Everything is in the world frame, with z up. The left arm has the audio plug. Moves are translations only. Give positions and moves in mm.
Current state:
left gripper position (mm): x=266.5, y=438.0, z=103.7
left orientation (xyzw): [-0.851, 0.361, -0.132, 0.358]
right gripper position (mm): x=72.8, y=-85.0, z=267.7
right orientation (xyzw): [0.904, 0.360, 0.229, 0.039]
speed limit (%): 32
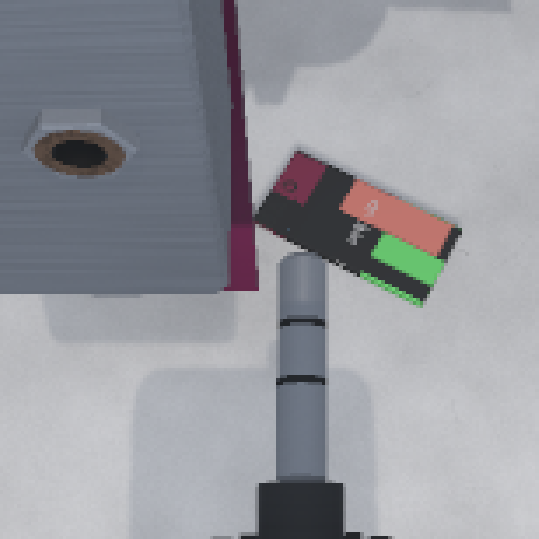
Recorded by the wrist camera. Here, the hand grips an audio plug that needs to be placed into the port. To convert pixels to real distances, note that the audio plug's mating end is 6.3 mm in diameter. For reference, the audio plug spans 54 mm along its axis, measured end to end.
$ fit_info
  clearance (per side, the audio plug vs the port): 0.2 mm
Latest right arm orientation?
[0.904, 0.360, 0.229, 0.039]
